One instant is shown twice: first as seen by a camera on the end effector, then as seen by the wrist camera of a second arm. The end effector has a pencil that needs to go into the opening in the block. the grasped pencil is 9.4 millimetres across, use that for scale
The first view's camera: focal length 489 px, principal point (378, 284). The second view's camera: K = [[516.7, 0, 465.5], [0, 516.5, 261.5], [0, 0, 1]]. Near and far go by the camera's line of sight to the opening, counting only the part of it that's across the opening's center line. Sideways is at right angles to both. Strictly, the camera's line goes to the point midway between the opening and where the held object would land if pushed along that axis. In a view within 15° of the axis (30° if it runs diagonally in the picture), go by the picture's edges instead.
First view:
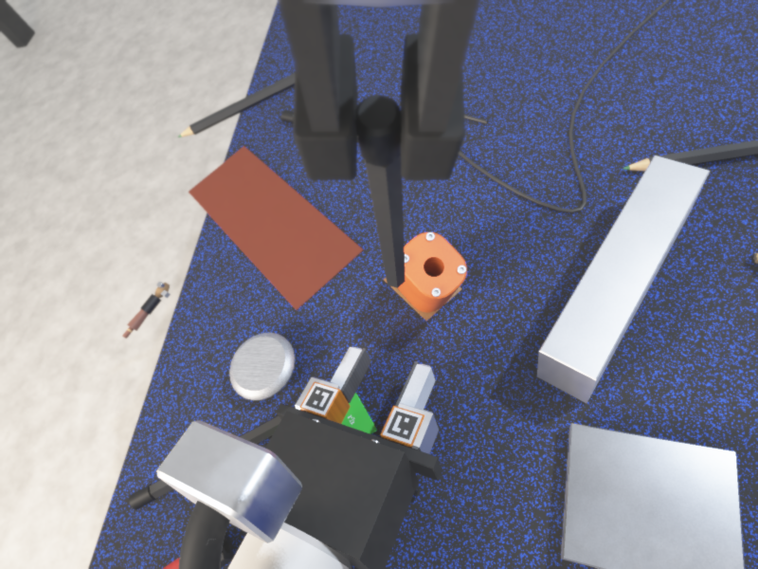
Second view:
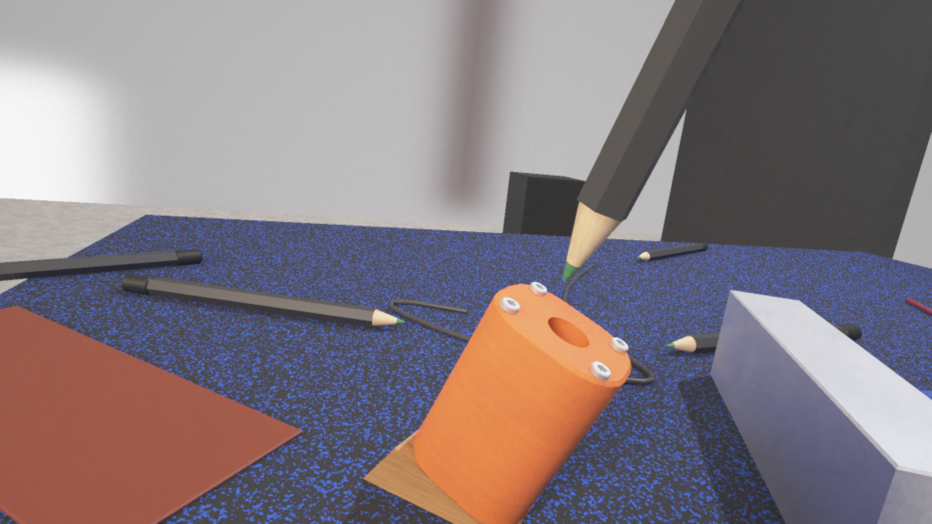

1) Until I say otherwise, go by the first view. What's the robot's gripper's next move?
Tilt the pencil's rear end 3 degrees to the right and 2 degrees toward the bottom of the picture, pivoting on its leading end. Move the pencil 20.5 mm to the right and 14.0 mm toward the top of the picture. Then push it straight in.
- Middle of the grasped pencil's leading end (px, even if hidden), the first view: (396, 285)
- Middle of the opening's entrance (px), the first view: (433, 266)
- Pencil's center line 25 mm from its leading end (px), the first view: (394, 271)
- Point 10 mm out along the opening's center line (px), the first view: (436, 262)
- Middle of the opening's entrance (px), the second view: (568, 331)
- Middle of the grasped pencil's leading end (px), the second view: (564, 280)
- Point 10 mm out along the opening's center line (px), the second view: (590, 298)
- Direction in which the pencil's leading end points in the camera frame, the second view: [-0.36, 0.85, 0.38]
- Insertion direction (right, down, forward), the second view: [-0.43, 0.82, 0.39]
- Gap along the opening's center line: 18.7 mm
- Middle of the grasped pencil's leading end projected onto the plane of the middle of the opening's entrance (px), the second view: (516, 357)
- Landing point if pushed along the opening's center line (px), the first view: (394, 293)
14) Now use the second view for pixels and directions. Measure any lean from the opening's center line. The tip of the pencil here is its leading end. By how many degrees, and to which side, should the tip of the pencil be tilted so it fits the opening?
4° to the left
